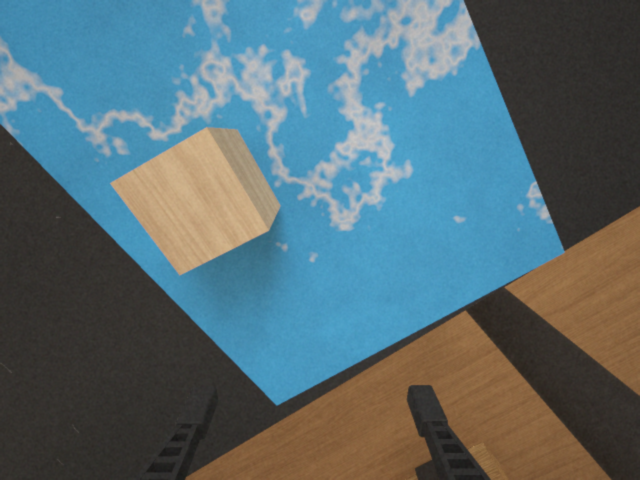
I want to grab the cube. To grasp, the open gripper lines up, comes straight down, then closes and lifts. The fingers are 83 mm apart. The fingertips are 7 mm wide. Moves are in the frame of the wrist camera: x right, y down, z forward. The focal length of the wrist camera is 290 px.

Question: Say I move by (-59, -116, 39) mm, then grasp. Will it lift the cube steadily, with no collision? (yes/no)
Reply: no

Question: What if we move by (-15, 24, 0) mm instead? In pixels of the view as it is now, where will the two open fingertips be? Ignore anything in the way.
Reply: (184, 449) and (373, 447)

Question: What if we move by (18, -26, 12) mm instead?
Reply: (264, 325) and (435, 325)
